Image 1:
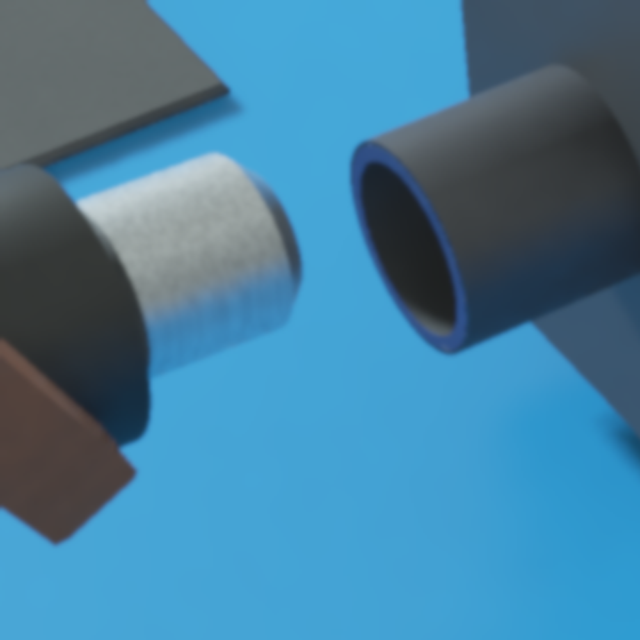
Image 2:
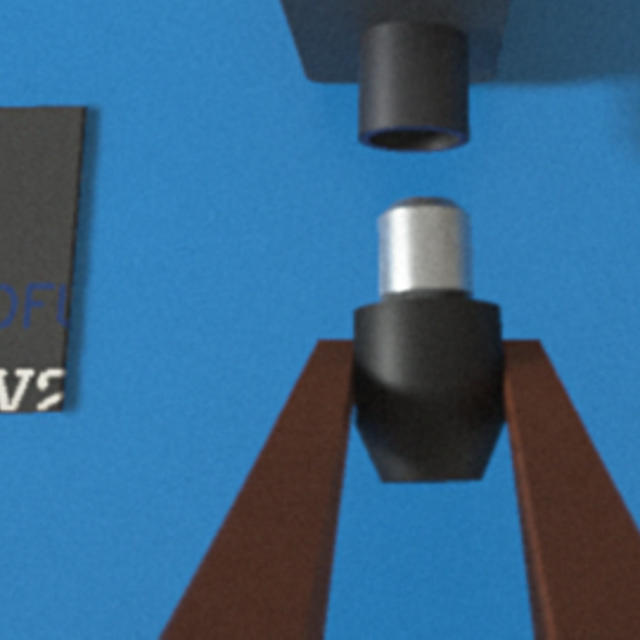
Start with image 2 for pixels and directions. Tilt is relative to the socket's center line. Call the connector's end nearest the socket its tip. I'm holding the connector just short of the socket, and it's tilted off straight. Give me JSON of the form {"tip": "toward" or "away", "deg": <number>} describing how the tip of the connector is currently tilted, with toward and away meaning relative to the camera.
{"tip": "away", "deg": 4}
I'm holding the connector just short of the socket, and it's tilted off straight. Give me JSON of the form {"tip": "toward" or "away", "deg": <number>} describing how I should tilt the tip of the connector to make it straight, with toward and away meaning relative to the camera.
{"tip": "toward", "deg": 4}
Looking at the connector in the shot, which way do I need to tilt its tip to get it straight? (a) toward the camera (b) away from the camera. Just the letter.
a
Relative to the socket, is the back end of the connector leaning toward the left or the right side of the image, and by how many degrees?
Toward the right side, 2 degrees
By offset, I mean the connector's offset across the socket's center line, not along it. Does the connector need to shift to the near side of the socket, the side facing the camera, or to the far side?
far
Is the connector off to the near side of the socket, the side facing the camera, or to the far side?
near
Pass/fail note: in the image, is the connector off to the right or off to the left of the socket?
Off to the right
